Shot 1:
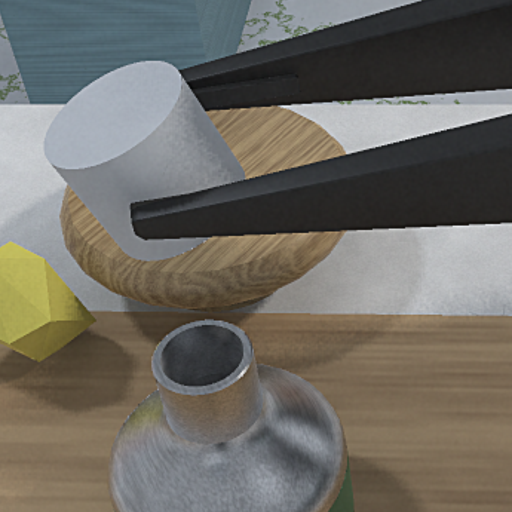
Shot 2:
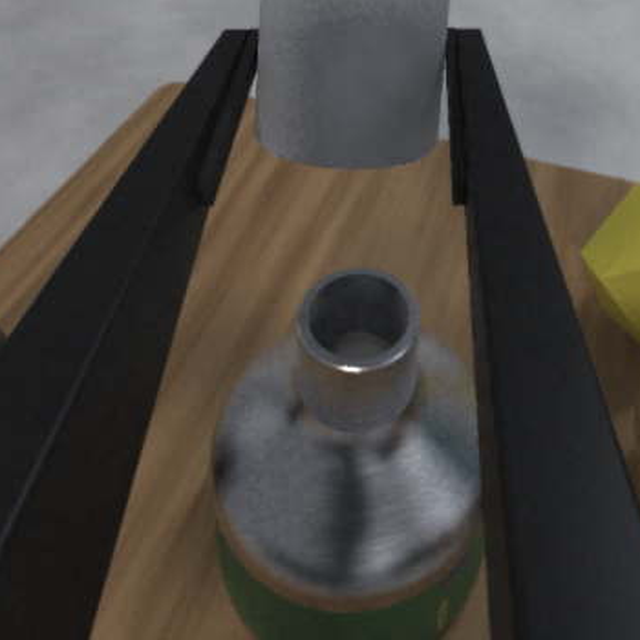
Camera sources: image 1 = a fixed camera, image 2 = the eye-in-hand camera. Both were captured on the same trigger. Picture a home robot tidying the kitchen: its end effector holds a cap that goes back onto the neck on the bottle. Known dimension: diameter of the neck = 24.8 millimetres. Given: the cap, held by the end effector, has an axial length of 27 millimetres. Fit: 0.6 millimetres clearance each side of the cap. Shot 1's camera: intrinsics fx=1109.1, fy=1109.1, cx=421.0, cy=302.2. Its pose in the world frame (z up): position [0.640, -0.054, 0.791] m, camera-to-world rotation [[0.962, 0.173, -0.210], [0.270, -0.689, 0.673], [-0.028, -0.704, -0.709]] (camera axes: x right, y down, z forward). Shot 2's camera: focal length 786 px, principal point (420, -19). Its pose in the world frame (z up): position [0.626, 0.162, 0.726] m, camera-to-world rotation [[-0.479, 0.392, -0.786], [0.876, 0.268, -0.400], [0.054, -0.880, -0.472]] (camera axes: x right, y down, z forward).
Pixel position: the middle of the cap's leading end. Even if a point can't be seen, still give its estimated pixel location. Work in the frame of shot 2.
(346, 134)
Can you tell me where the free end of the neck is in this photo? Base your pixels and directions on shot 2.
(358, 314)
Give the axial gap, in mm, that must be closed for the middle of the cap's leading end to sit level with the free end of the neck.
49 mm
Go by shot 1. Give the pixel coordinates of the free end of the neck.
(202, 355)
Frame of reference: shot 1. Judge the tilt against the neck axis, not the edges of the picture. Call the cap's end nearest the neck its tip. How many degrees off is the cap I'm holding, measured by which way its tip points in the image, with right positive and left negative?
19°
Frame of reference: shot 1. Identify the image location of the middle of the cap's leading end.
(181, 206)
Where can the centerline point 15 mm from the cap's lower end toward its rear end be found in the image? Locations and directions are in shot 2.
(352, 47)
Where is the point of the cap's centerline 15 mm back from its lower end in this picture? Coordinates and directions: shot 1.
(144, 156)
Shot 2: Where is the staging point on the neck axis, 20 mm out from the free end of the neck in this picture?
(360, 242)
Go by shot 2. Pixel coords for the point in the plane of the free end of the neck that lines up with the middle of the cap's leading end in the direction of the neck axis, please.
(344, 329)
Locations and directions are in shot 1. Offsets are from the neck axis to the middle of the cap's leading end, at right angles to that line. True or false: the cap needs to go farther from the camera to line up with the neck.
True
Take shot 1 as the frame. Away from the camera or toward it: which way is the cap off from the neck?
toward
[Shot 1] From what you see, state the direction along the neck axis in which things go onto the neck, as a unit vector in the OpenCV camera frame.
[0.03, 0.70, 0.71]
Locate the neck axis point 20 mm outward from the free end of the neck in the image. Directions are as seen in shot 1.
(187, 297)
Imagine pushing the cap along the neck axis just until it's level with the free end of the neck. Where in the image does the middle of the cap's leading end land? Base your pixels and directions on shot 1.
(217, 359)
